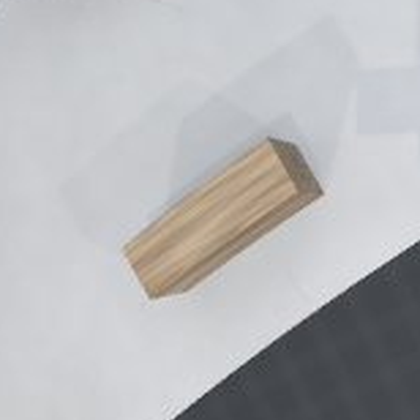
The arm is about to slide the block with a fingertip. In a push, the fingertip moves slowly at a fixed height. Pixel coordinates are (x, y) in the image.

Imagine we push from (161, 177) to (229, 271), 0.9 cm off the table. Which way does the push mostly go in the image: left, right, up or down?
down

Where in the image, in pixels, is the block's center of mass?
(222, 219)

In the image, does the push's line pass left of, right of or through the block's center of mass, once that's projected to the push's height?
Left of it

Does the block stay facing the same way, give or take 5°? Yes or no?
No
